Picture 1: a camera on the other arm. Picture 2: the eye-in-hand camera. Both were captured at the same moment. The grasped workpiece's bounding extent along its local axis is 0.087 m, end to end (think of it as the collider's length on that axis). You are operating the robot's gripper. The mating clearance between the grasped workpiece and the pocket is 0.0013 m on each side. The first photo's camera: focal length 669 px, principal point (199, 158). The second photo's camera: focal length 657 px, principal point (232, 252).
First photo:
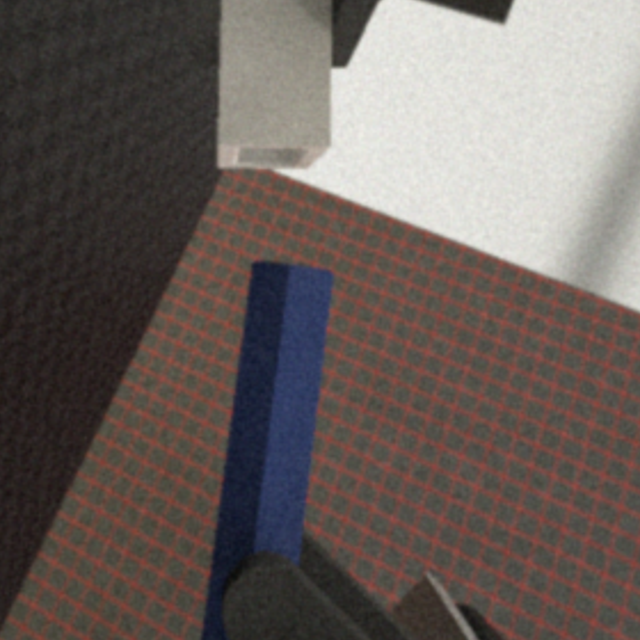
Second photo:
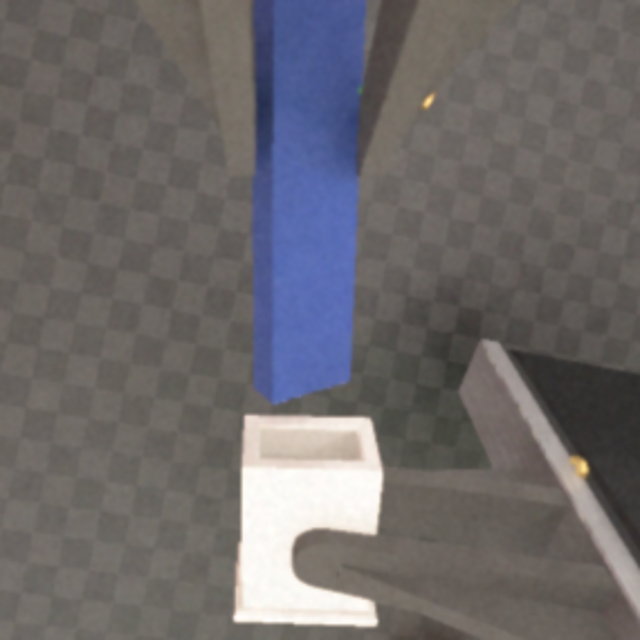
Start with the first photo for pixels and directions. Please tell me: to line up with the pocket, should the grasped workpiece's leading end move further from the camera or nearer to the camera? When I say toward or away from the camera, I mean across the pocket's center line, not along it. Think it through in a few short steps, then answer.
The first photo: leading end at (295, 264), pocket at (267, 158)
The second photo: leading end at (302, 386), pocket at (309, 441)
Let g be the gap along the axis, d the offset away from the first photo's camera, and s the offset to the right in the first photo
s ≈ 3.9 mm
In the first photo it looks 14.7 mm out along the axis: 0.99 g + 0.14 d = 14.7
In the second photo it looks -1.5 mm across the axis (right is positive): -0.98 d + 0.18 s = -1.5
Solving: g = 14.5 mm, d = 2.2 mm
=> Nearer

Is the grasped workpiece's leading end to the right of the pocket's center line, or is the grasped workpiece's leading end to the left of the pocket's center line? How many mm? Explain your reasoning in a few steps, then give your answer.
Leading end at (295, 264), pocket at (267, 158)
Gap along the axis ≈ 14.5 mm
Pushed straight in, it lands at (296, 161)
Its miss has a component of 28.3 px to the right
Scale that way ≈ 7.18 px/mm
Offset = 28.3 / 7.18 = 3.9 mm
=> Right, 3.9 mm

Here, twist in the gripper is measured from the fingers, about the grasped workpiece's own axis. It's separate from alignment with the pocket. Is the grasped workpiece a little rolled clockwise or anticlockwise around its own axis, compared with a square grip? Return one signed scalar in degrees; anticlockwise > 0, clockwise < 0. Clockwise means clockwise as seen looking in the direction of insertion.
31

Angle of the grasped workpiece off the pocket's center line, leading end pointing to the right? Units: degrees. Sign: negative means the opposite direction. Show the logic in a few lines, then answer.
Leading end at (295, 264)
30 mm back along its center line: (266, 490)
If it were straight, that would be at (293, 493)
The difference has a component of 27.2 px to the left
At about 7.59 px/mm, that's 27.2 / 7.59 = 3.6 mm
Its back end leans asin(3.6 / 30) = 7° that way, so its leading end points to the right
=> 7

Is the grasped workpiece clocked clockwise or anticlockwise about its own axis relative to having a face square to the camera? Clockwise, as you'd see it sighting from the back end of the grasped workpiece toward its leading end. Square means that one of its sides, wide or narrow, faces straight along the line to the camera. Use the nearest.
Anticlockwise

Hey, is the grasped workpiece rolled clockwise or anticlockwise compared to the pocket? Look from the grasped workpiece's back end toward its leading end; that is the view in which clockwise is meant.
Anticlockwise
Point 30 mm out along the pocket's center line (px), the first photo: (264, 381)
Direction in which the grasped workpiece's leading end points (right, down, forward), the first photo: [0.15, -0.98, 0.12]
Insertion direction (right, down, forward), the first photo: [0.03, -0.99, 0.14]
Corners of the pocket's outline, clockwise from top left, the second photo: (259, 425), (356, 427), (362, 459), (259, 456)
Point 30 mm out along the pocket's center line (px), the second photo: (316, 289)
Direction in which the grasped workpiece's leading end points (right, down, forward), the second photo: [0.01, 0.96, 0.29]
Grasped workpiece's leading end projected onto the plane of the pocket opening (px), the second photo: (299, 457)
